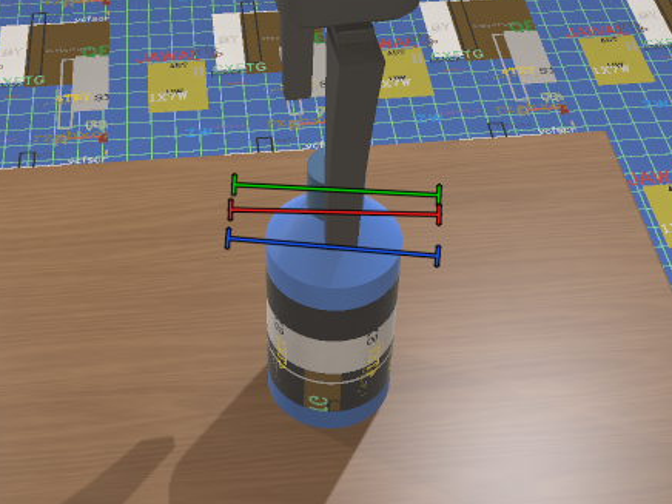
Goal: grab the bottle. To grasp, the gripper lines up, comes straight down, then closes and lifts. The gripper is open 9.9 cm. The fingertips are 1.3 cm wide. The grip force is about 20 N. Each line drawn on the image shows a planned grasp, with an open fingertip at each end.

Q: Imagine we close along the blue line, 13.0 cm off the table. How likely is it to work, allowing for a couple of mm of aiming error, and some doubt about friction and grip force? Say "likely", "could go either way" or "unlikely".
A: unlikely
